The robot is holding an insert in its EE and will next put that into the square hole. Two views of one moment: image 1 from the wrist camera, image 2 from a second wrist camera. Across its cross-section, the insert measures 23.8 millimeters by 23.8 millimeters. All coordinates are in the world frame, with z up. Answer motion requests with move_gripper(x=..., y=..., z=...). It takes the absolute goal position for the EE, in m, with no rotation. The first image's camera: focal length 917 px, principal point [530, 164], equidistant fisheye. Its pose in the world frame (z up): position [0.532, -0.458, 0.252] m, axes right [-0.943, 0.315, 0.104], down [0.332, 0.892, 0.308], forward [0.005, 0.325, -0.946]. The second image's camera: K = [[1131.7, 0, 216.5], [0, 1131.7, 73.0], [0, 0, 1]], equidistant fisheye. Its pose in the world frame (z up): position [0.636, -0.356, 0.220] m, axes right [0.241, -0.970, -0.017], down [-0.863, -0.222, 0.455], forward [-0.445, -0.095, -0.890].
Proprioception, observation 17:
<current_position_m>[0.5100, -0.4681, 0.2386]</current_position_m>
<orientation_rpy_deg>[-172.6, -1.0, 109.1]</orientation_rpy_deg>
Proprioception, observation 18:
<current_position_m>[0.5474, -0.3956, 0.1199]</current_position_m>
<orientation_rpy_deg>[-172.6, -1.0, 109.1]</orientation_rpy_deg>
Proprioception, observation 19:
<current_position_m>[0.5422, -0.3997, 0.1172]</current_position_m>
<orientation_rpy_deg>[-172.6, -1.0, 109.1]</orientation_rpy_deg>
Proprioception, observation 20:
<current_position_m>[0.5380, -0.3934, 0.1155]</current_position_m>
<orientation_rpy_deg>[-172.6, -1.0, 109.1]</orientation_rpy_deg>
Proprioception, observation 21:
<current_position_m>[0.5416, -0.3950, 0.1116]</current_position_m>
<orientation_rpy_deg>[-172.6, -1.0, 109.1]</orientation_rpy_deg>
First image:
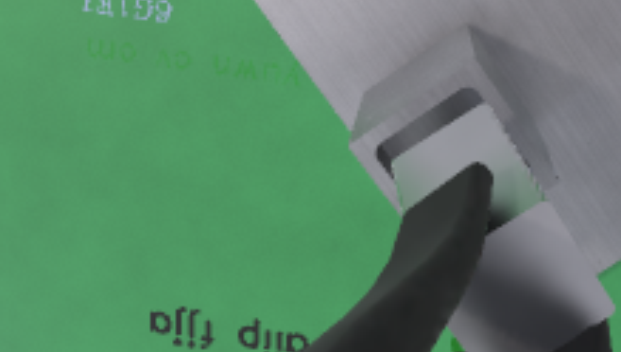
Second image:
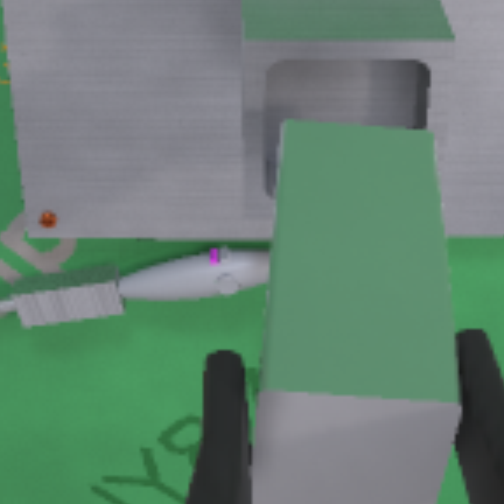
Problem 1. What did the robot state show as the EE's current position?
[0.5416, -0.3950, 0.1116]

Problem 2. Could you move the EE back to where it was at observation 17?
move_gripper(x=0.5100, y=-0.4681, z=0.2386)

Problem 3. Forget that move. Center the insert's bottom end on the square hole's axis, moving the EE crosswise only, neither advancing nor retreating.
move_gripper(x=0.5441, y=-0.3944, z=0.1116)

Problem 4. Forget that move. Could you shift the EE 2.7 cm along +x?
move_gripper(x=0.5686, y=-0.3950, z=0.1116)
